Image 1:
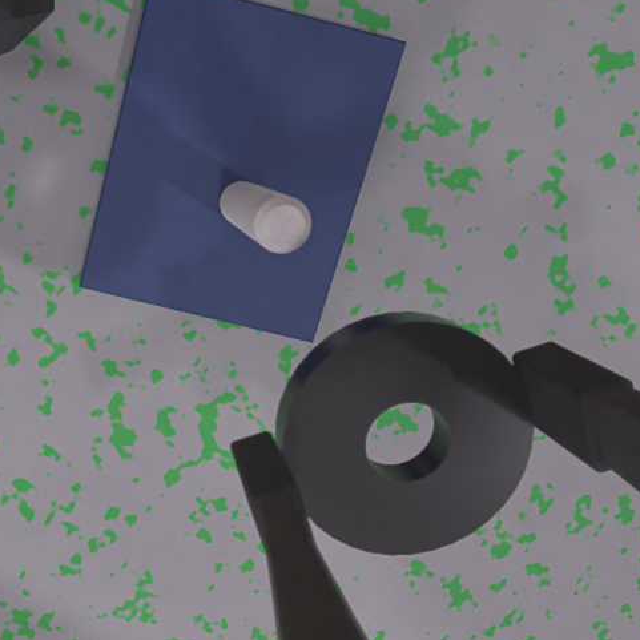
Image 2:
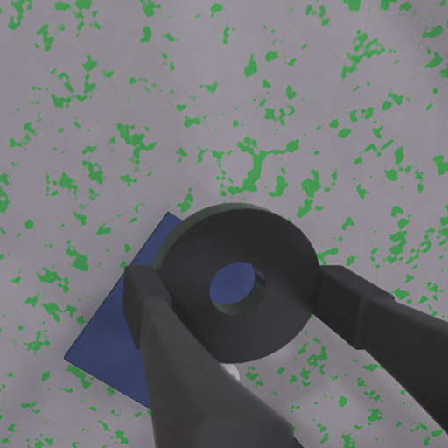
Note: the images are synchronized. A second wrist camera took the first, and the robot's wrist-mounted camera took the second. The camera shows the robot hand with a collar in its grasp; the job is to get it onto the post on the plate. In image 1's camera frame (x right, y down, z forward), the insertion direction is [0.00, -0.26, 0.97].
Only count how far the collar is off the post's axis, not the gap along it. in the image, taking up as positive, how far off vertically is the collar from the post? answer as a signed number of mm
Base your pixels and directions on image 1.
-36.9 mm

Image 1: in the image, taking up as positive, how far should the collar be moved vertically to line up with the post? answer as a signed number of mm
+36.9 mm
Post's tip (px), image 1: (284, 225)
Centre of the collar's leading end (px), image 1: (393, 427)
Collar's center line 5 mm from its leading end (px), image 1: (401, 436)
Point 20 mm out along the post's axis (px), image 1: (306, 237)
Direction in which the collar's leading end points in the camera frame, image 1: [0.00, -0.27, 0.96]
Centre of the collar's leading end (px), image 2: (228, 279)
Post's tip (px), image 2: (224, 380)
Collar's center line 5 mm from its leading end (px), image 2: (233, 285)
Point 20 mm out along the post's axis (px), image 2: (244, 414)
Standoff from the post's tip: 14.5 mm
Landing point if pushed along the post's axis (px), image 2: (213, 263)
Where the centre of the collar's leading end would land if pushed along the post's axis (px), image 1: (371, 404)

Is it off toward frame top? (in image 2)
Yes
